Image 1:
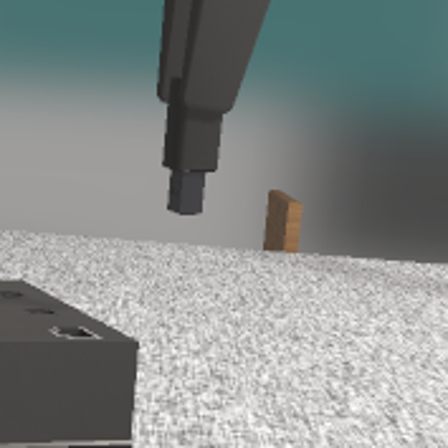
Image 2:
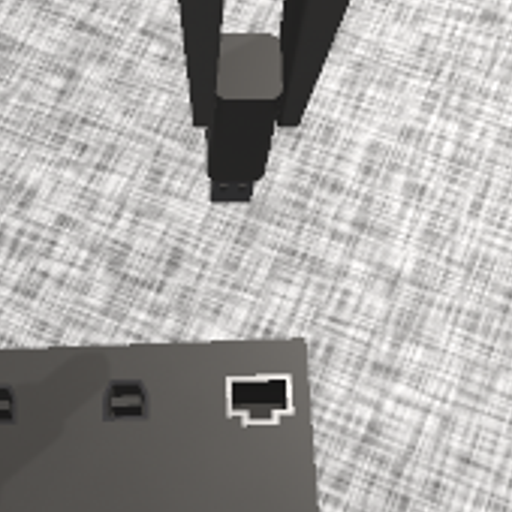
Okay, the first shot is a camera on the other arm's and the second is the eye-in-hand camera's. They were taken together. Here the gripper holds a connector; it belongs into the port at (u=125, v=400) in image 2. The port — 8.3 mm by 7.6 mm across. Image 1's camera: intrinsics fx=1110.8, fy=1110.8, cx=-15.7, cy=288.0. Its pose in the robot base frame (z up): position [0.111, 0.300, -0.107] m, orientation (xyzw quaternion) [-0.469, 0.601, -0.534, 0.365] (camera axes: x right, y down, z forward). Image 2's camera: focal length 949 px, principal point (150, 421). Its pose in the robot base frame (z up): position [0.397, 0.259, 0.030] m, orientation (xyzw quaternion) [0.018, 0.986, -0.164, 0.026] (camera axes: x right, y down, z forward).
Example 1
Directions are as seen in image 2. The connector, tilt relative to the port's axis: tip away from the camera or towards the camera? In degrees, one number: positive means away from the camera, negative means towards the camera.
1
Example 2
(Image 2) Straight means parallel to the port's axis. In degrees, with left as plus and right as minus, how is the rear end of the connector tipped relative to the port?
-3°
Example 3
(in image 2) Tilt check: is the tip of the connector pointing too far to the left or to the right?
left
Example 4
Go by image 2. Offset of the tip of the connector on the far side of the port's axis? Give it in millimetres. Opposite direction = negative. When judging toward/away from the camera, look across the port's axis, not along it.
30.7
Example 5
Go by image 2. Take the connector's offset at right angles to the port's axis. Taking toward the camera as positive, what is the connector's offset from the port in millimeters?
-30.7 mm
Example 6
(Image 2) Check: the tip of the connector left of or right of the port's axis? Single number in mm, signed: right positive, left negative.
25.0
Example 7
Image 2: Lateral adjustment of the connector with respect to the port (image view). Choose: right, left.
Left
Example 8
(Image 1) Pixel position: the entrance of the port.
(40, 311)
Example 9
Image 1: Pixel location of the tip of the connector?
(185, 212)
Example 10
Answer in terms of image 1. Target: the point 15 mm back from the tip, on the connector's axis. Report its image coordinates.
(190, 158)
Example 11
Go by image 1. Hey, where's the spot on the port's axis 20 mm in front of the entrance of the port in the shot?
(45, 244)
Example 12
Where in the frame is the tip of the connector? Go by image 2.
(229, 187)
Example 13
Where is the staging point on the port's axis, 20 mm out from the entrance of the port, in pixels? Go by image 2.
(117, 365)
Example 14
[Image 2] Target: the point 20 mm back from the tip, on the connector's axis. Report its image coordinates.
(238, 127)
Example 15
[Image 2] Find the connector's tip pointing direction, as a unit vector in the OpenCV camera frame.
[0.00, 0.30, 0.95]
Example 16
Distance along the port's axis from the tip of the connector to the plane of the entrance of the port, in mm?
32.9 mm
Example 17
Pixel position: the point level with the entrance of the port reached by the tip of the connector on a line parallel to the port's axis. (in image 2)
(226, 267)
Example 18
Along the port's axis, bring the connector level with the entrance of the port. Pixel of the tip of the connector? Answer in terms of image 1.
(174, 328)
